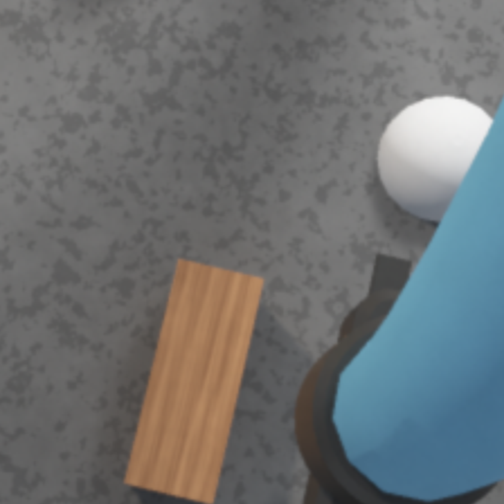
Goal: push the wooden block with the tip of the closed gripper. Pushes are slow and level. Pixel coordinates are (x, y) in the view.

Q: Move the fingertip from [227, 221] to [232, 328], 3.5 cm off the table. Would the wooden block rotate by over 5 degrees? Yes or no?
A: Yes
